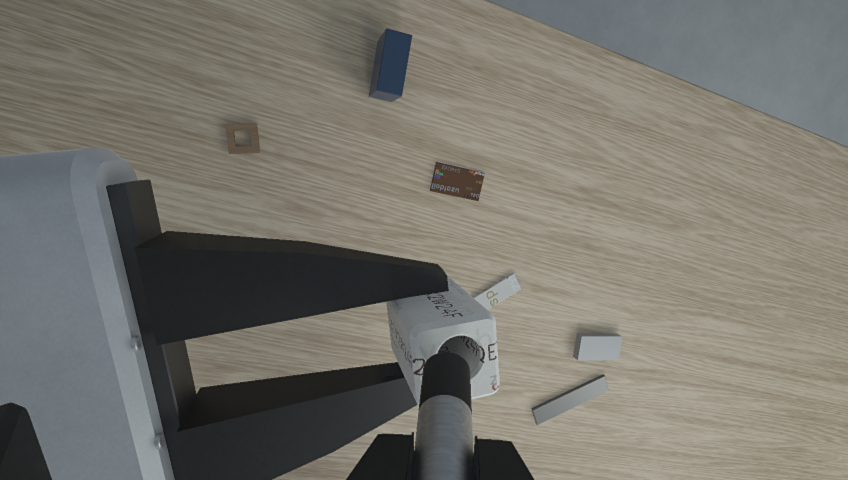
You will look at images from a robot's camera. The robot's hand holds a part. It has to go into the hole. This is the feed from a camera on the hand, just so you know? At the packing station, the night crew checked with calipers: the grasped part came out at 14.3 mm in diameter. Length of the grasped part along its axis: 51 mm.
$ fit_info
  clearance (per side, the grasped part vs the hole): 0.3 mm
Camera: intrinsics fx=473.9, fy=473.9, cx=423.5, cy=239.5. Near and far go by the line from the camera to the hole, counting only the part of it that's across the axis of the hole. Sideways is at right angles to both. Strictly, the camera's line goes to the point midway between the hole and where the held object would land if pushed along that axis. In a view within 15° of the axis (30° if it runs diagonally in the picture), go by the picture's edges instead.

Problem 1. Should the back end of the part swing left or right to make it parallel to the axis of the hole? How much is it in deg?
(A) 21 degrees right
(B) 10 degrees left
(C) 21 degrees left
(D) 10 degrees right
A
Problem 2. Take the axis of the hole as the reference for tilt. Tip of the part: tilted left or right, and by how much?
Right by 21°
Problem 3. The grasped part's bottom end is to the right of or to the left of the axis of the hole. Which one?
left
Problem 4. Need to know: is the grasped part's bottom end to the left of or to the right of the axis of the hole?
left
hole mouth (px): x=459, y=358
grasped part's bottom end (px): x=446, y=371
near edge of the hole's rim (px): x=447, y=341
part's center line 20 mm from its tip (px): x=444, y=418
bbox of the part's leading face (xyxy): [423, 351, 470, 390]
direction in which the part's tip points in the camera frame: [0.06, -0.37, 0.93]
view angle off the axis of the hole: 31 degrees
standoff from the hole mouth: 6 mm
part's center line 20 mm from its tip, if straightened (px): x=468, y=404
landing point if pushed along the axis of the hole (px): x=441, y=363
